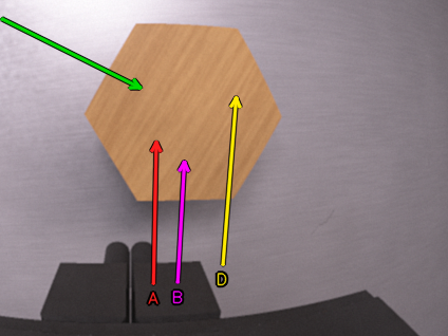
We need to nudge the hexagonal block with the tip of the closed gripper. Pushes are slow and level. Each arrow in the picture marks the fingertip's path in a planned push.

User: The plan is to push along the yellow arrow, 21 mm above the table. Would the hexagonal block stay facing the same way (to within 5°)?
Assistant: No.
